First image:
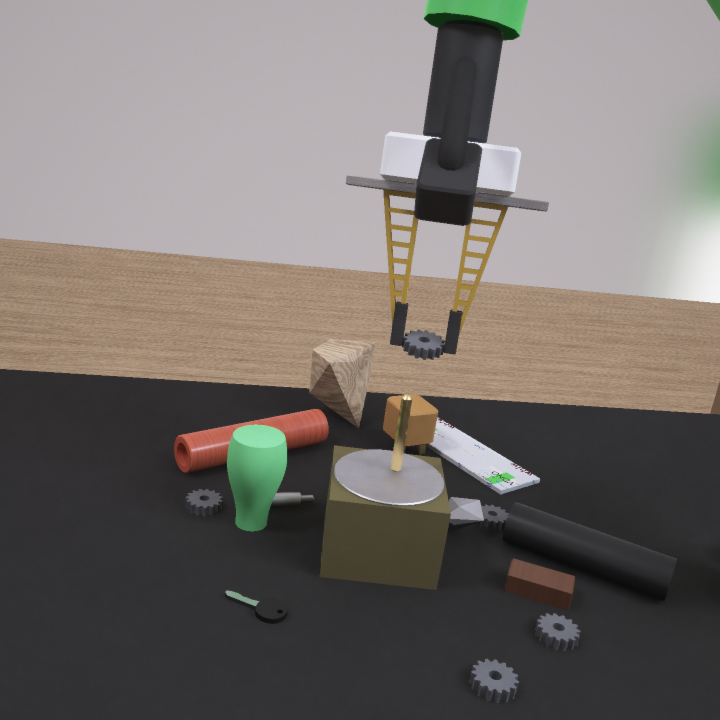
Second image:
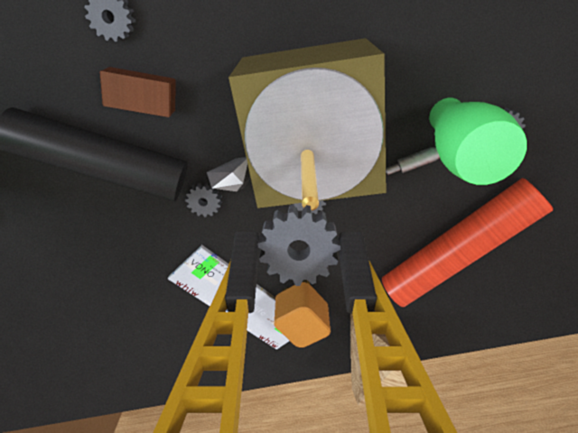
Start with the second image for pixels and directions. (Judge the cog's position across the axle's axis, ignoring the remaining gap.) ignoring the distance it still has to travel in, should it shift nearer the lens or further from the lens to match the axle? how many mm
further from the lens, 7.8 mm
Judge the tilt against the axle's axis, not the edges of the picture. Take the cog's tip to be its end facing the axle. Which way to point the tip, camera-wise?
Toward the camera.
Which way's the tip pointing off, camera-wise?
Away from the camera.
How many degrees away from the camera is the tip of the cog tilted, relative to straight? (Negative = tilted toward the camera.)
10°
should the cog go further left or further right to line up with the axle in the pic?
further right
